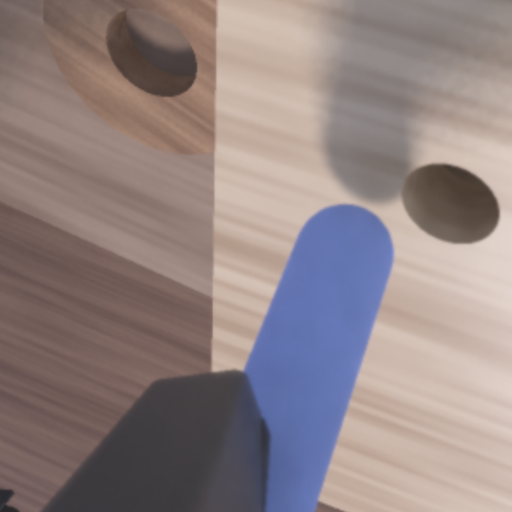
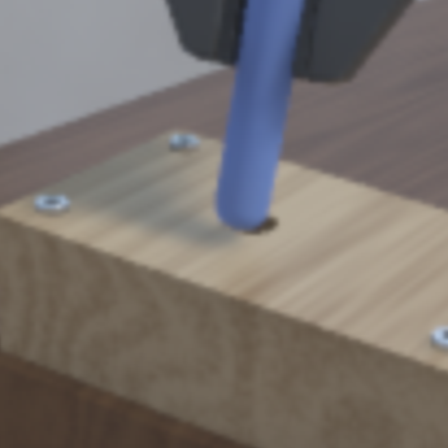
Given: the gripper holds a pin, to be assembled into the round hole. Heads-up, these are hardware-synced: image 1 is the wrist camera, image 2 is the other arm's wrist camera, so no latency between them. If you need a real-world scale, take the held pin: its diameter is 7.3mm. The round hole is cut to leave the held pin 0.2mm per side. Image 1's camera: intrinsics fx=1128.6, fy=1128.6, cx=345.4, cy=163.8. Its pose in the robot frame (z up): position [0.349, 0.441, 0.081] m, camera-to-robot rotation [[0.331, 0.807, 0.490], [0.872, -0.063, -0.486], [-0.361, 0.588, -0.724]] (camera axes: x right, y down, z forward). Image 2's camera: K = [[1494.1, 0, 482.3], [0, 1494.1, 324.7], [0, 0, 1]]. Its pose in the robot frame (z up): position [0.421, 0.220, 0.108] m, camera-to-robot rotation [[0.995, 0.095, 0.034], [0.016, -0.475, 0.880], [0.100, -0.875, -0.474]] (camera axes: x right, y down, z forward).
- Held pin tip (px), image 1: (357, 218)
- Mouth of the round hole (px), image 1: (450, 204)
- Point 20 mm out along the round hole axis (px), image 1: (353, 406)
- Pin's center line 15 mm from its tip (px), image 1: (298, 381)
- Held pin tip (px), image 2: (237, 228)
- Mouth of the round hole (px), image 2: (250, 222)
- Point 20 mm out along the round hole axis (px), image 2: (254, 84)
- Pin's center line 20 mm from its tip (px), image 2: (263, 85)
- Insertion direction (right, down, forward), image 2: [-0.10, 0.87, 0.47]
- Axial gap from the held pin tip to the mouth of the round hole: 2 mm
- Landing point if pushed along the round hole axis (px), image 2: (237, 242)
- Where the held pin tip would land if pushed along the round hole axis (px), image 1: (367, 200)
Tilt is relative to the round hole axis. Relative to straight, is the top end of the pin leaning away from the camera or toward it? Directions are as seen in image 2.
It leans 2 degrees away from the camera.
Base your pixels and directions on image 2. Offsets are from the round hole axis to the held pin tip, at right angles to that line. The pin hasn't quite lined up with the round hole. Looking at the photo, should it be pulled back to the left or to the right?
It should be pulled back to the right.
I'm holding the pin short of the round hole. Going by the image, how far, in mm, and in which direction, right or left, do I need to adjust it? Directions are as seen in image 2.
2 mm, right
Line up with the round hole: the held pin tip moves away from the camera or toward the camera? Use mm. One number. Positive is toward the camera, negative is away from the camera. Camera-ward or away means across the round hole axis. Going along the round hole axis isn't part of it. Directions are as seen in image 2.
-6
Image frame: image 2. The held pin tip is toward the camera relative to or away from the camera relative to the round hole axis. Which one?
Toward
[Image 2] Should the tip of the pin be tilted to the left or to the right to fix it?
The tip should be tilted to the right.
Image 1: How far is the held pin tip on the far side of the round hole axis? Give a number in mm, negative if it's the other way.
4
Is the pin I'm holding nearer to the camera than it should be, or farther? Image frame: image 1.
It's farther than it should be.
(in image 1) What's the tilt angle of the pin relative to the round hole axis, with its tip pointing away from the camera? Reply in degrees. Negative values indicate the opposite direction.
-4
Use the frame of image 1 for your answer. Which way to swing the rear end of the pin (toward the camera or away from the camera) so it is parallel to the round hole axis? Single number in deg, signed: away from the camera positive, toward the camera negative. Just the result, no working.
-4
